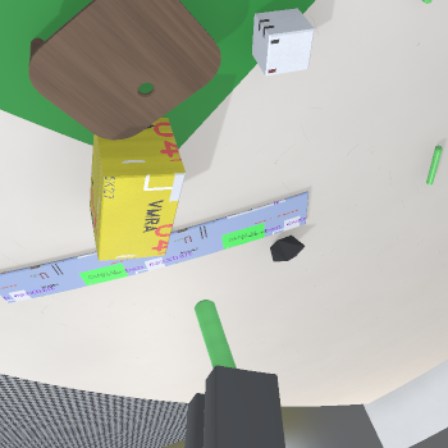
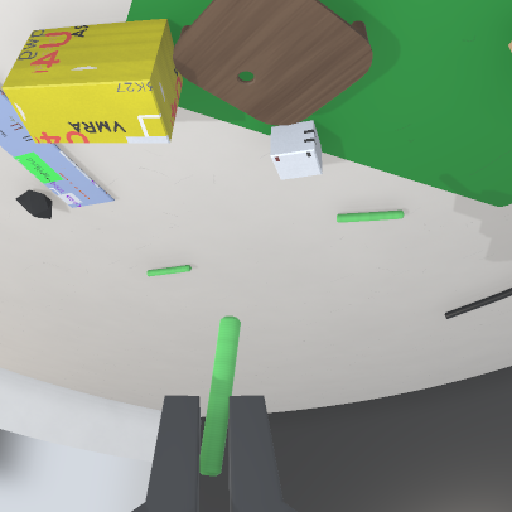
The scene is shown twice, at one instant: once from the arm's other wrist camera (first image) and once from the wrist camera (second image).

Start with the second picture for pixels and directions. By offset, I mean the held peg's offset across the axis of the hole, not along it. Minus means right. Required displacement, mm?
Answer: 1.2 mm

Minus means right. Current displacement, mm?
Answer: -1.2 mm

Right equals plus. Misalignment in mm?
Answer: 1.2 mm

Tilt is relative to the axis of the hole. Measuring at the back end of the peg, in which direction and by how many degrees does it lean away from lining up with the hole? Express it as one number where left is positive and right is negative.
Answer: +2.0°

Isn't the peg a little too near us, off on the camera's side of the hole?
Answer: Yes
